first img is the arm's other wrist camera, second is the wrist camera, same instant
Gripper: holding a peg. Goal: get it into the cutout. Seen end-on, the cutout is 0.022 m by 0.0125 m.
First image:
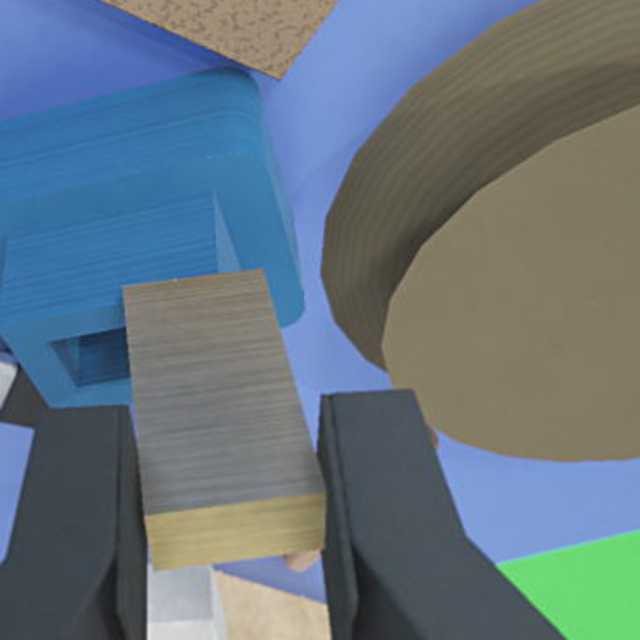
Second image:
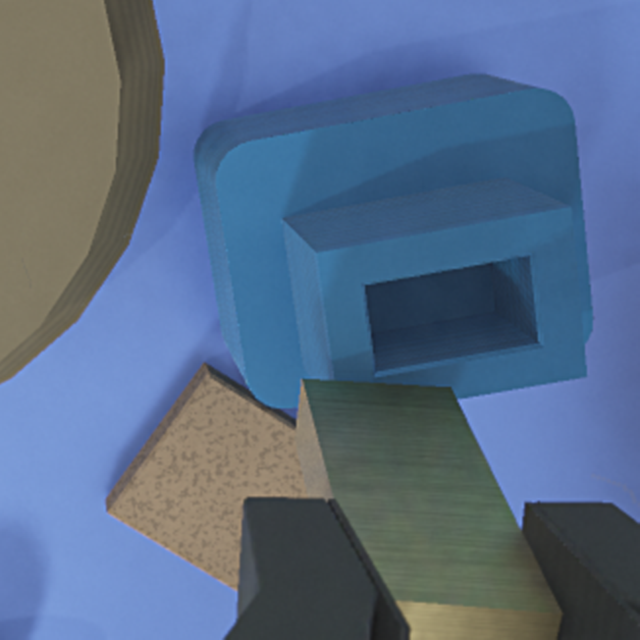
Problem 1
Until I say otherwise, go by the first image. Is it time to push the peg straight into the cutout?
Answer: No. Tilt the peg's back end 4.7 degrees left and 11.0 degrees away from the camera, pivoting on its tip. Roll it 11.6 degrees counterclockwise, as seen from its back end. Shift the peg 10 mm left and 14 mm away from the camera. Then push it straight in.
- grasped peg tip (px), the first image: (195, 304)
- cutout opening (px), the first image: (130, 355)
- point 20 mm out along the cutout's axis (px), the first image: (128, 469)
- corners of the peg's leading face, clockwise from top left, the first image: (122, 285), (262, 268), (264, 322), (130, 339)
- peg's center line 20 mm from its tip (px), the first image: (213, 404)
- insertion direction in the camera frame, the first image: [-0.01, -0.77, 0.64]
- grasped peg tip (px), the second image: (371, 413)
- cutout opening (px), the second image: (453, 315)
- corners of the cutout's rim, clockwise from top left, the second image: (365, 286), (531, 256), (540, 344), (377, 373)
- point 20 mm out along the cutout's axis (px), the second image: (521, 372)
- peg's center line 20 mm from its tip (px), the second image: (406, 512)
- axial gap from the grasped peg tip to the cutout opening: 2 mm
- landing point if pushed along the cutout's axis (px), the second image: (366, 407)
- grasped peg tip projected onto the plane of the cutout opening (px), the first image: (194, 294)
